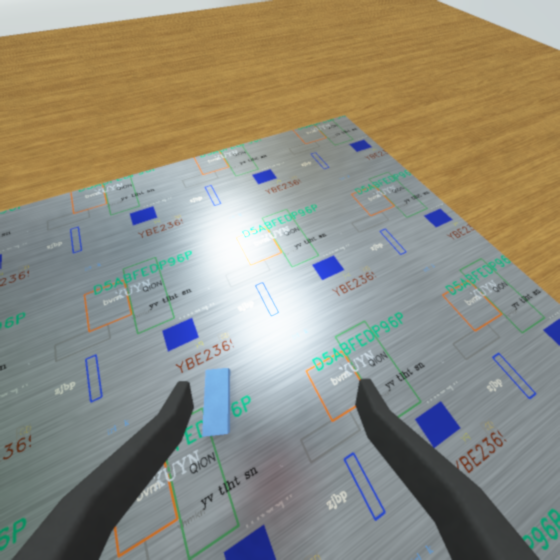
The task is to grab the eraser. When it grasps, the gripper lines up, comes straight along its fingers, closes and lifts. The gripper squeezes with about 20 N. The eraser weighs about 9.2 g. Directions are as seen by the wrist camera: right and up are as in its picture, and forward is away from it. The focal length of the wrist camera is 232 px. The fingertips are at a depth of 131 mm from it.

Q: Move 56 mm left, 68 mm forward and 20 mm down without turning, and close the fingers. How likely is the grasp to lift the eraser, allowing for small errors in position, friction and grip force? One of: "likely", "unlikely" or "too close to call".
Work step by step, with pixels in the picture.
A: Open fingertips: (156, 379) and (265, 377)
Their height above the table: 21 mm
Way in: clear.
Between the pads: nothing. They close 3 mm to the side of it.
Answer: unlikely
